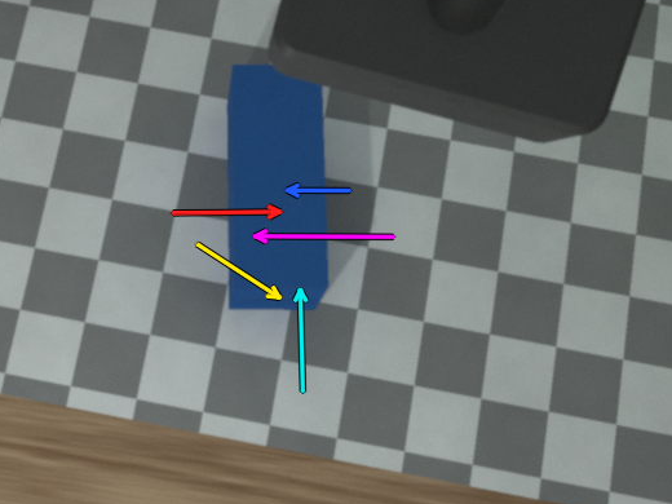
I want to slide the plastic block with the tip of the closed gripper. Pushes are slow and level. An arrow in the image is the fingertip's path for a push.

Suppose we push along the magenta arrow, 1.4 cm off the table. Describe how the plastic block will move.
It slides, and turns clockwise by about 30° (seen from above).
